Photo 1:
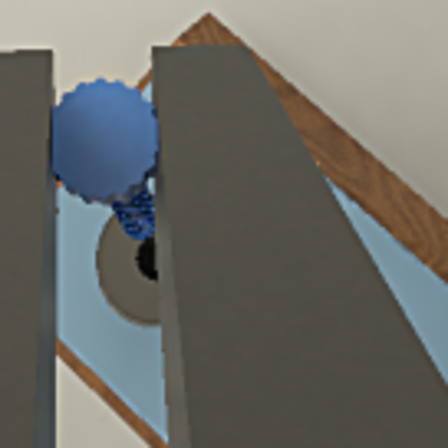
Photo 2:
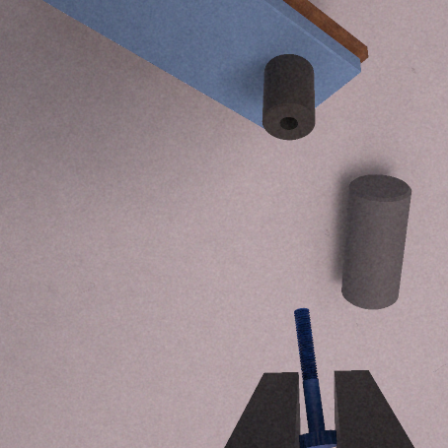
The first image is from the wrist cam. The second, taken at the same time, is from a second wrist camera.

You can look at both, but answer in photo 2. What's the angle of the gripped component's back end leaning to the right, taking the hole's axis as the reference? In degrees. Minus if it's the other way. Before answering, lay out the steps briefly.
Tip at [301, 310]
20 mm back along its center line: [315, 419]
If it were straight, that would be at [302, 417]
The difference has a component of 13.5 px to the right
At about 5.83 px/mm, that's 13.5 / 5.83 = 2.3 mm
Its back end leans asin(2.3 / 20) = 7° that way, so its tip points to the left
=> 7
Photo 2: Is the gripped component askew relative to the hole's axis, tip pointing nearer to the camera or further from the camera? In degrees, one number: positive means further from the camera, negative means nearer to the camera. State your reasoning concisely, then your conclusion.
Tip at [301, 310]
20 mm back along its center line: [315, 419]
If it were straight, that would be at [302, 417]
The difference has a component of 3.8 px further from the camera
At about 1.64 px/mm, that's 3.8 / 1.64 = 2.3 mm
Its back end leans asin(2.3 / 20) = 7° that way, so its tip points nearer to the camera
=> -7
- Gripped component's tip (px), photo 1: [140, 219]
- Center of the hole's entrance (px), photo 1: [157, 258]
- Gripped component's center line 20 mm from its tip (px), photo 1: [110, 155]
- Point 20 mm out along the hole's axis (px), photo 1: [163, 244]
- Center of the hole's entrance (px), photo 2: [288, 123]
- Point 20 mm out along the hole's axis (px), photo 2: [288, 192]
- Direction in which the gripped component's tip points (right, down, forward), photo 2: [-0.14, -0.89, 0.44]
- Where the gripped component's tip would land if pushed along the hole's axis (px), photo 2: [300, 123]
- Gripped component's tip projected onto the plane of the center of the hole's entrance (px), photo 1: [131, 258]
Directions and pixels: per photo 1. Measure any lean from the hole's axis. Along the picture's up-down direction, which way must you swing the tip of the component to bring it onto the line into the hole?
Upward
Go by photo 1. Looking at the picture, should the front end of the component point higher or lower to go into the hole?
higher
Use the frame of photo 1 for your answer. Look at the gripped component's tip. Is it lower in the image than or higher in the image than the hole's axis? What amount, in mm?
0.0 mm
